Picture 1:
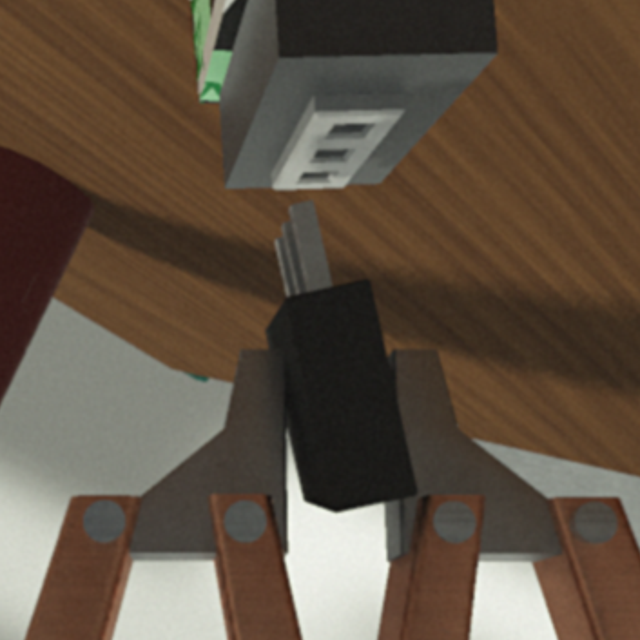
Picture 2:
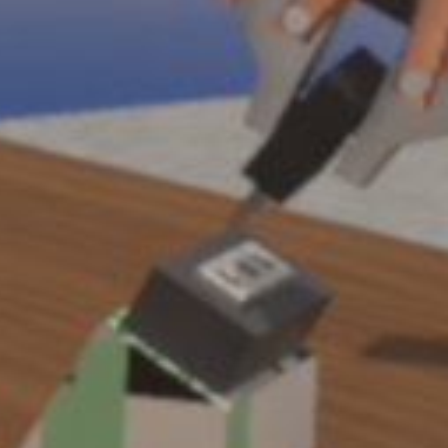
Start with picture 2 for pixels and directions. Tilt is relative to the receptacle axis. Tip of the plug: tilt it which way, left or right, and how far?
9° to the right

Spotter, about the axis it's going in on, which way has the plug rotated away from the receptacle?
Counterclockwise

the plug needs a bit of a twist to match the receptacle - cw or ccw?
cw

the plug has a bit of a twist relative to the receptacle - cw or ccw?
ccw

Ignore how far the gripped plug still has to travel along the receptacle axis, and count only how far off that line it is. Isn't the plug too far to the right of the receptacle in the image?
No

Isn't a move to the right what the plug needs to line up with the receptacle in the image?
Yes

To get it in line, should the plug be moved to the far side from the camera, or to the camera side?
To the camera side, 1.4 mm.

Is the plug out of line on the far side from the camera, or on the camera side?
On the far side from the camera, 1.4 mm.

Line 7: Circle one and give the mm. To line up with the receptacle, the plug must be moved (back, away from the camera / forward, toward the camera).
Forward, toward the camera, 1.4 mm

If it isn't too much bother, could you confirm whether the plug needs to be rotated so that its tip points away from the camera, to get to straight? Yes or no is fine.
No

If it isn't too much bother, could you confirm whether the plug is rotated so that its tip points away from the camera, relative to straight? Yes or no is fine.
Yes
